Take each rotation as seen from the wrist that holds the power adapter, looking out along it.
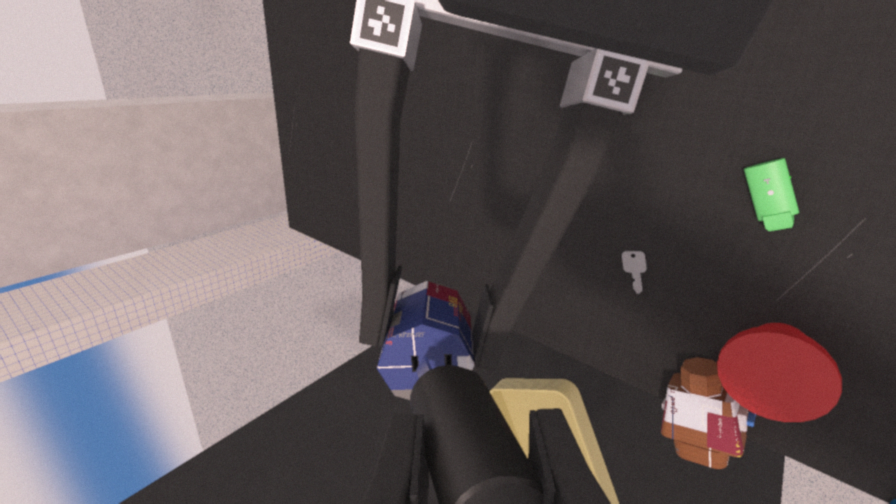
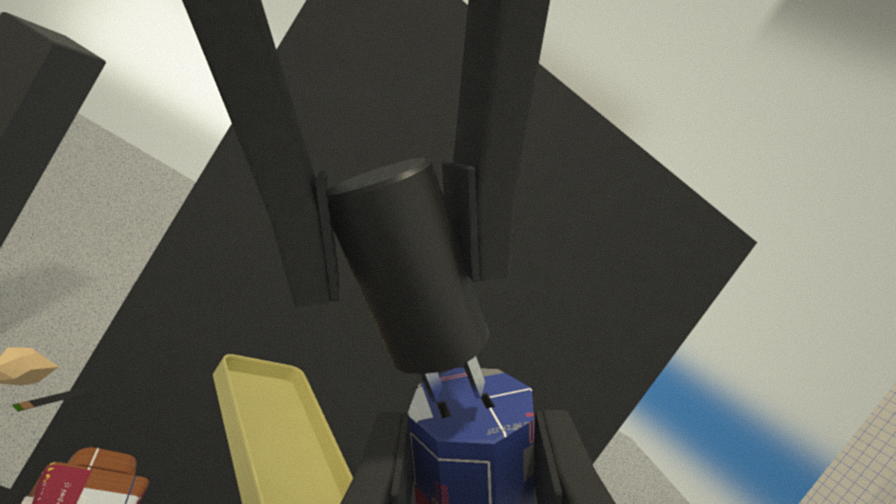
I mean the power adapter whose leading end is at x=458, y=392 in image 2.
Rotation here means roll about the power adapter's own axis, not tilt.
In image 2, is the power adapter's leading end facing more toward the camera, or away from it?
away
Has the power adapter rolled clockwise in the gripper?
yes
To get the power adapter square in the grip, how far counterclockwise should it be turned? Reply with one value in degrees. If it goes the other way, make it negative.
30
